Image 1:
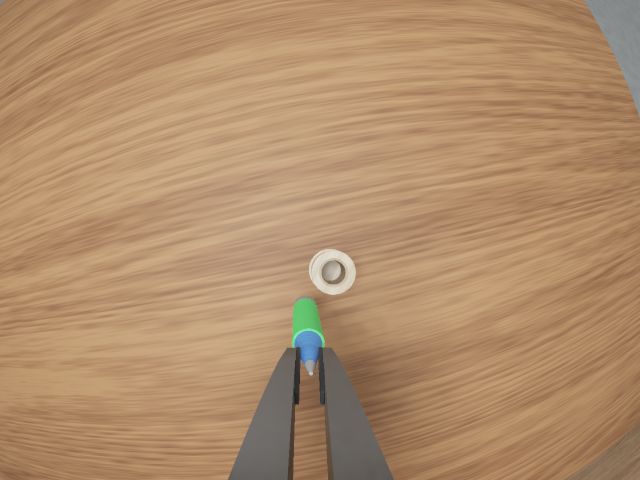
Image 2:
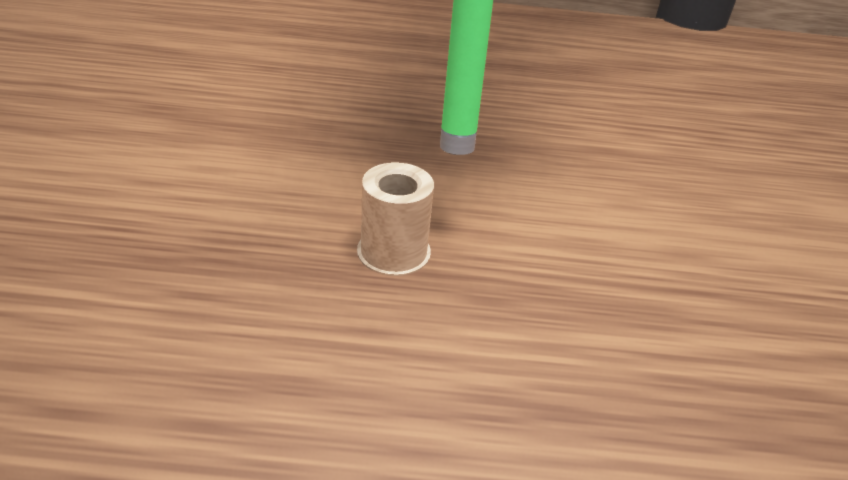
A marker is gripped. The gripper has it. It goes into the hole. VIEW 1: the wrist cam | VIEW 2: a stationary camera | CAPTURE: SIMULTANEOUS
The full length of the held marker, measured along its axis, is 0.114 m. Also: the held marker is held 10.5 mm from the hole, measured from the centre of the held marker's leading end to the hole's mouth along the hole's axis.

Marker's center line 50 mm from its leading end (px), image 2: [467, 54]
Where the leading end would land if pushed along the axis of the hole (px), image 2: [454, 165]
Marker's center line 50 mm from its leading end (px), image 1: [306, 327]
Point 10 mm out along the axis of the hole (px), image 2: [399, 165]
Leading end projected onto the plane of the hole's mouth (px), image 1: [305, 304]

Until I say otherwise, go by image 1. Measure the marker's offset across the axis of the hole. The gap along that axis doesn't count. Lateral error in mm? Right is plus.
-24 mm

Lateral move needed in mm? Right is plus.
24 mm

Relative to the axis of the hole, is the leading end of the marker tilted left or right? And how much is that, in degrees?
Left, 2.0°

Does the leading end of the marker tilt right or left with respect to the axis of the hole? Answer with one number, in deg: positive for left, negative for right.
2.0
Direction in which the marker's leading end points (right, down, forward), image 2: [-0.07, 0.85, 0.53]
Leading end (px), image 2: [457, 148]
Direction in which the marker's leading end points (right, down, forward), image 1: [-0.07, -0.07, 1.00]

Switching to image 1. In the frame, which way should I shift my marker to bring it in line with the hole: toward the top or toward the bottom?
top

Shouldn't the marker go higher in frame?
Yes

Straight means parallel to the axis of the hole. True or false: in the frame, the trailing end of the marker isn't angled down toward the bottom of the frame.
False

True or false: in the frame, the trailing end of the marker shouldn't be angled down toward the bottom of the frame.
True
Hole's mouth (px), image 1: [333, 272]
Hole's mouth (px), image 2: [398, 181]
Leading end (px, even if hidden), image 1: [304, 306]
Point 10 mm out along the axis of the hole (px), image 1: [334, 273]

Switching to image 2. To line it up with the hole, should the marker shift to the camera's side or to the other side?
the camera's side
